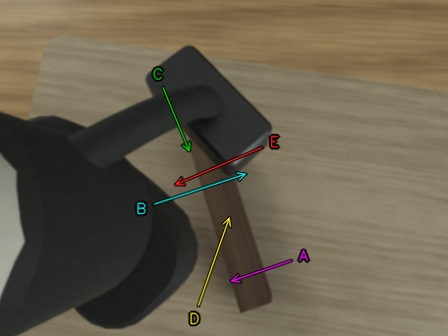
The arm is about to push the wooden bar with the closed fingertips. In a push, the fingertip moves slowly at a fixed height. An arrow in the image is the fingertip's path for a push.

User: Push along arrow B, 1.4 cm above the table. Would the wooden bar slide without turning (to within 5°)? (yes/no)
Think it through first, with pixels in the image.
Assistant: The push goes from [154, 204] to [245, 174].
In the image, it goes mostly right.
The center of mass is at [230, 218].
The push's line passes above the center of mass.
Pushing right, above the center of mass, turns it clockwise.
Answer: no
